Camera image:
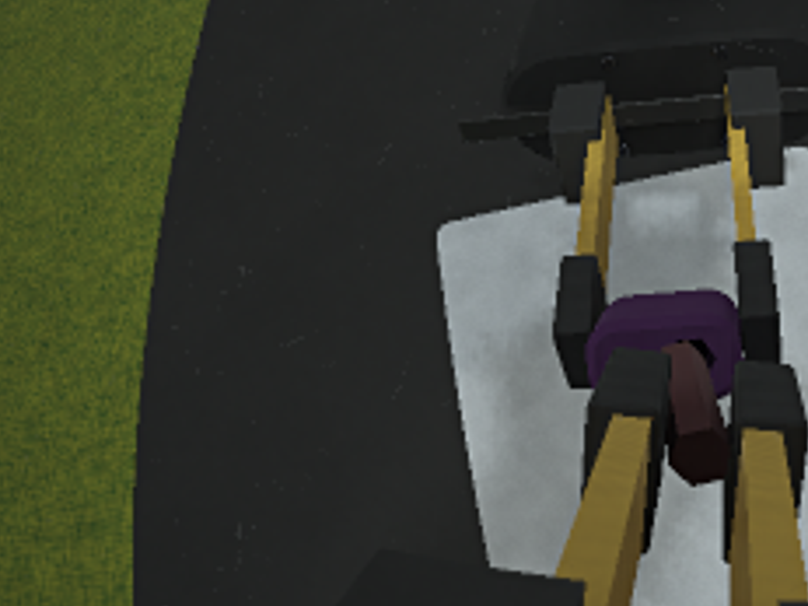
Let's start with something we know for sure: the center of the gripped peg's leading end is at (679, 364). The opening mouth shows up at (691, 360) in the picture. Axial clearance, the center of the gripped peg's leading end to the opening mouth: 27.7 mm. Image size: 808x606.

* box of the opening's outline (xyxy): [668, 338, 715, 381]
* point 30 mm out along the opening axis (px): (685, 407)
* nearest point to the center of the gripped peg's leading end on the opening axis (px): (685, 403)
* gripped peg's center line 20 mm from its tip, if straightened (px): (673, 400)
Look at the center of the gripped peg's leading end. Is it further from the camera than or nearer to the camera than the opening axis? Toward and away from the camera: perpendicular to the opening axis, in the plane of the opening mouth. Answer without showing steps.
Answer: nearer
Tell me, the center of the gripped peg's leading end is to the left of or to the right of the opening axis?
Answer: left
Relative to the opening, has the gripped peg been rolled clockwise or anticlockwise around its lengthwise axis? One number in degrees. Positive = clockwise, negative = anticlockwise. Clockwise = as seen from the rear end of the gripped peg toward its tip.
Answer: -7
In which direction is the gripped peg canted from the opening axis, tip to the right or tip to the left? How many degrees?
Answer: 7 deg left
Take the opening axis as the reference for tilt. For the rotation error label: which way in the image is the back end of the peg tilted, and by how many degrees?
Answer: Right, 7°
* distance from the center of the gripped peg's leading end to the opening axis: 7 mm
